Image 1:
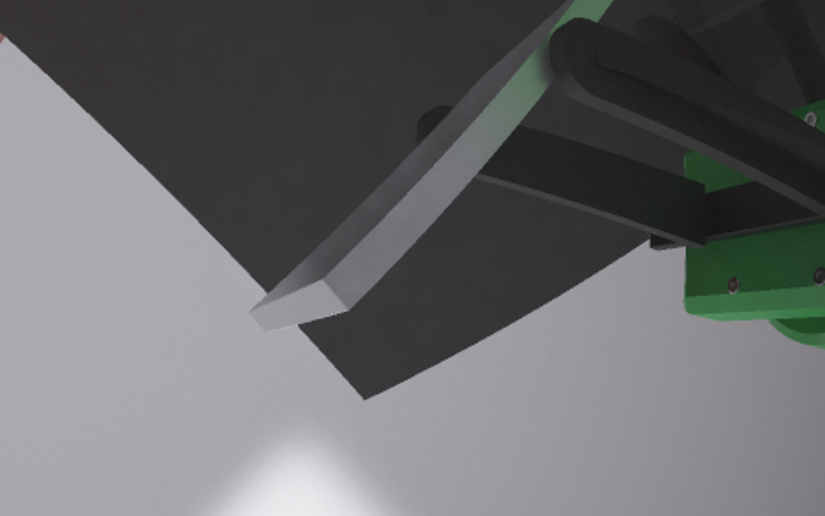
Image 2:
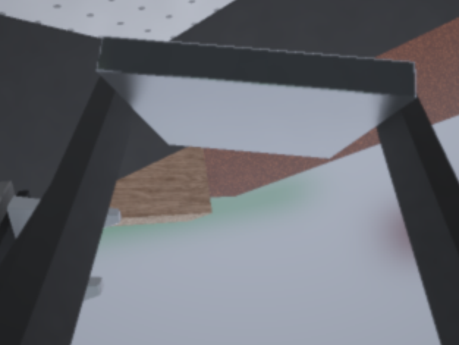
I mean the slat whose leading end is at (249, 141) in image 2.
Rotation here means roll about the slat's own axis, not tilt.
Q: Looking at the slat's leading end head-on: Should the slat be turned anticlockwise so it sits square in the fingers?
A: no
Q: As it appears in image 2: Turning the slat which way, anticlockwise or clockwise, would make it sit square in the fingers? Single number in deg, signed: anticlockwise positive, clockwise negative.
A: +5
